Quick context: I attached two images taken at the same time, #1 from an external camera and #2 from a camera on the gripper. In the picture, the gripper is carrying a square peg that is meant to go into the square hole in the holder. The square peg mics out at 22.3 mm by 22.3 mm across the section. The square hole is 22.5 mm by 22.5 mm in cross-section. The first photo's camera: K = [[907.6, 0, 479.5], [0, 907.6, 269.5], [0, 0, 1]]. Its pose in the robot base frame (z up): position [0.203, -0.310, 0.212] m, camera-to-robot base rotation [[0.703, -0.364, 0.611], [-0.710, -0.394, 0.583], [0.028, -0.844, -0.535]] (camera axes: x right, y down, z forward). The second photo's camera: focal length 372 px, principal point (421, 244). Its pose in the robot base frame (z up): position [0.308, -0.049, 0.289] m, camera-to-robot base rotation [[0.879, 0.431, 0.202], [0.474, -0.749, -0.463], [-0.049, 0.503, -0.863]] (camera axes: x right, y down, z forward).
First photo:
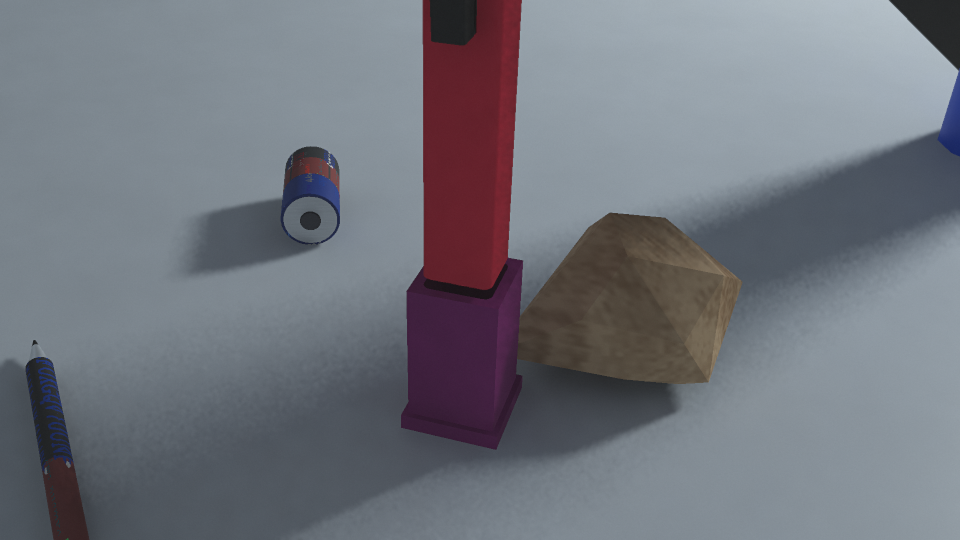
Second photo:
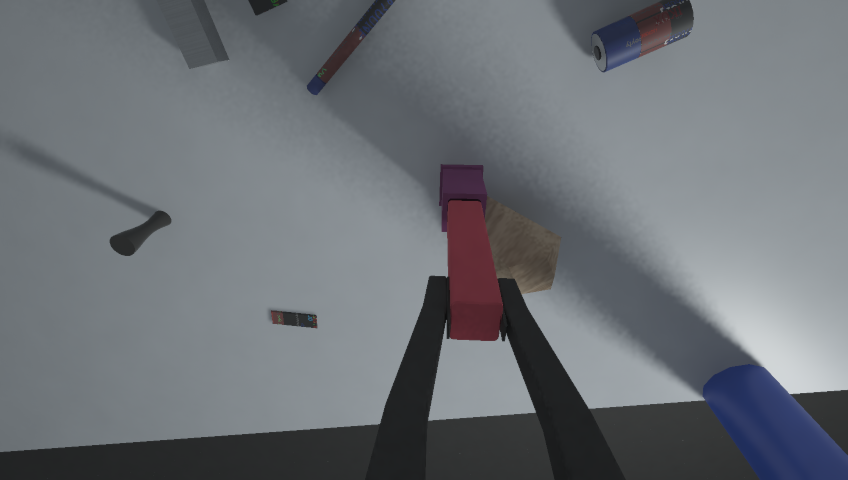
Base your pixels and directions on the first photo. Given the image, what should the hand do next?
It's lined up and straight, so push it straight in.
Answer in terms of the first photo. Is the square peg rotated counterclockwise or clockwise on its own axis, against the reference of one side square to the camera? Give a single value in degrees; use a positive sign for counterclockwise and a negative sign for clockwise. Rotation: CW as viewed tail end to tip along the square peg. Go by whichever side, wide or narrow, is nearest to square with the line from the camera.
-17
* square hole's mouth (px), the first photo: (466, 275)
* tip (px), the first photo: (466, 267)
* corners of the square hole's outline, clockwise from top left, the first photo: (444, 251), (509, 263), (490, 300), (421, 287)
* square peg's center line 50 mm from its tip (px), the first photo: (470, 120)
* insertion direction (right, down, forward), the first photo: [-0.03, 0.84, 0.54]
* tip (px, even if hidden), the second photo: (463, 215)
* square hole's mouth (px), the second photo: (463, 213)
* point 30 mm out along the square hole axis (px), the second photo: (465, 234)
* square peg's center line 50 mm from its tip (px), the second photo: (468, 253)
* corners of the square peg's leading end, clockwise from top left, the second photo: (449, 200), (480, 201), (477, 229), (447, 228)
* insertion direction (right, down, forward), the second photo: [0.05, -0.50, 0.86]
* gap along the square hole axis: 2.9 mm
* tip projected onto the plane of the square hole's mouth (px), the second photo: (463, 213)
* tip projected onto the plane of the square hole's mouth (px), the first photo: (466, 275)
